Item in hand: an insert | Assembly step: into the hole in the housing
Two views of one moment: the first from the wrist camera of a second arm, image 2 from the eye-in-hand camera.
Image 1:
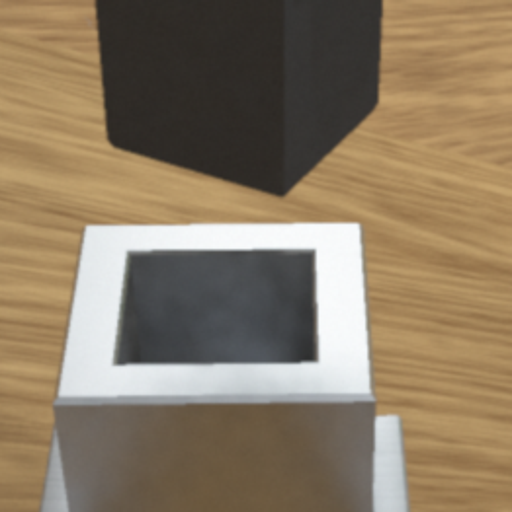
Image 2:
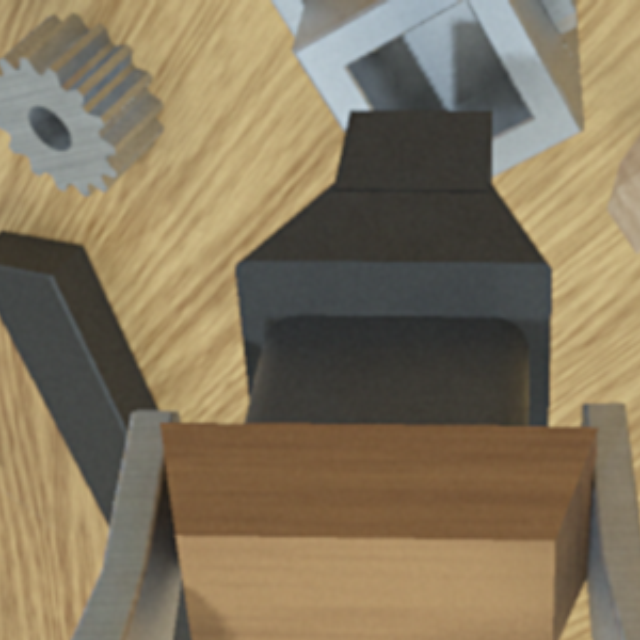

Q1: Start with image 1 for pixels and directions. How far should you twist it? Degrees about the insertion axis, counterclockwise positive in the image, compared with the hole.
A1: +29

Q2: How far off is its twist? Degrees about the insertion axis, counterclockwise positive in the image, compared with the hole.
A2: -29

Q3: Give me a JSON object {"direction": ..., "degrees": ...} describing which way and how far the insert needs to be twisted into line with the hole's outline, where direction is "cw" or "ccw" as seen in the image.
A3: {"direction": "ccw", "degrees": 29}

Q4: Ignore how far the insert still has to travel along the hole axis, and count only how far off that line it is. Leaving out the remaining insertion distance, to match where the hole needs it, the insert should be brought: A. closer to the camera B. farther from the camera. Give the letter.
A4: A

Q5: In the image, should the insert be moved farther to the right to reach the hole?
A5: No
